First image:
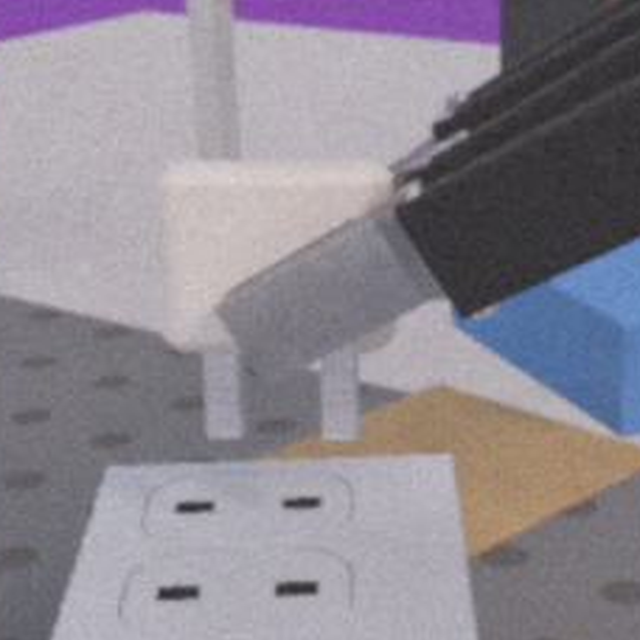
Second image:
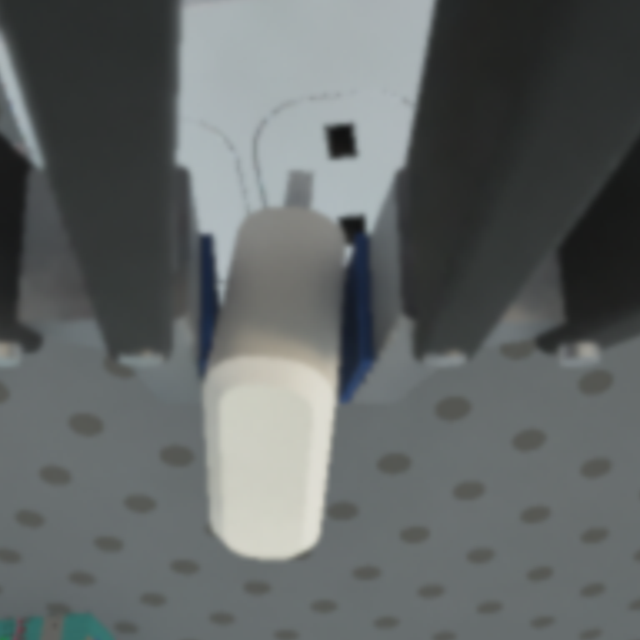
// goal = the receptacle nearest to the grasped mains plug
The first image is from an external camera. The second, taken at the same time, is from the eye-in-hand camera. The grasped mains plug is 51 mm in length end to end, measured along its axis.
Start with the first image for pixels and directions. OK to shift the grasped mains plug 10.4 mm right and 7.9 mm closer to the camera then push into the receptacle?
No. That move goes the wrong way. Tilt the grasped mains plug's tail end 5 degrees closer to the camera, pivoting on its tip. Turn it 10 degrees counterclockwise, as seen from its tail end. Move the grasped mains plug 10.4 mm left and 7.9 mm closer to the camera. Then push it straight in.
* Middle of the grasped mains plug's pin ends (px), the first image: (284, 438)
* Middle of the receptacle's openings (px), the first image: (237, 590)
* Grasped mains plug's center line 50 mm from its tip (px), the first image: (272, 171)
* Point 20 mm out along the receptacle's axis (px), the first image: (230, 492)
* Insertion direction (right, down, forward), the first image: [0.03, 0.94, 0.34]
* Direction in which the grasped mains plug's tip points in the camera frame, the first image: [0.03, 0.97, 0.25]
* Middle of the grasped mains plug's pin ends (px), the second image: (298, 237)
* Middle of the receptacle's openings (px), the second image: (347, 187)
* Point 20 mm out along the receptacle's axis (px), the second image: (353, 250)
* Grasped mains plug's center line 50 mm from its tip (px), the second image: (265, 476)
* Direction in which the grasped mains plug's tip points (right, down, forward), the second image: [0.13, -0.74, 0.66]
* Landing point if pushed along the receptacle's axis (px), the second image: (297, 152)
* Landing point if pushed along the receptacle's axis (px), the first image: (291, 567)
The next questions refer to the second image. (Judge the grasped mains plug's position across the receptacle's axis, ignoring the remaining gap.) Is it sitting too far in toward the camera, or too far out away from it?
Too far in toward the camera
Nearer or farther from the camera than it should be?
nearer
